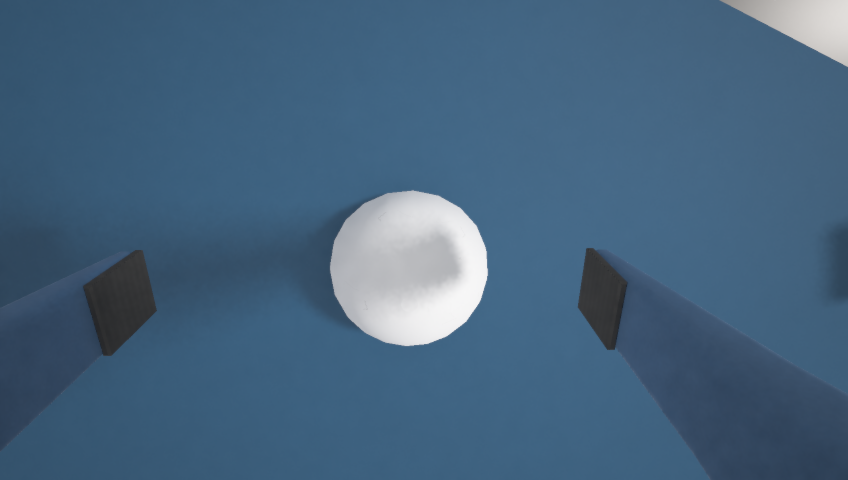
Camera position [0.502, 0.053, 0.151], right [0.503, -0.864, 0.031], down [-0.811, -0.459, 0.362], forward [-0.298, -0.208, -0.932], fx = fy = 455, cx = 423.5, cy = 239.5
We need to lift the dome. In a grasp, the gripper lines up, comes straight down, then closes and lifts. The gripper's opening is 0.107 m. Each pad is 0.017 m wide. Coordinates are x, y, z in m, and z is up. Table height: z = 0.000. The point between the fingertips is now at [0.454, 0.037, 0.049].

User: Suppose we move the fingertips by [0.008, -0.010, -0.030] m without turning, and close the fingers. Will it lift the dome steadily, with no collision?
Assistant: No

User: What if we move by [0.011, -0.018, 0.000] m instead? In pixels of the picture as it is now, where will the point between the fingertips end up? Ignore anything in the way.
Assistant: [452, 276]

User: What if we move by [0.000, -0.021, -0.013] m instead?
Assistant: [438, 292]

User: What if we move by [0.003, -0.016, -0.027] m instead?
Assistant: [426, 255]
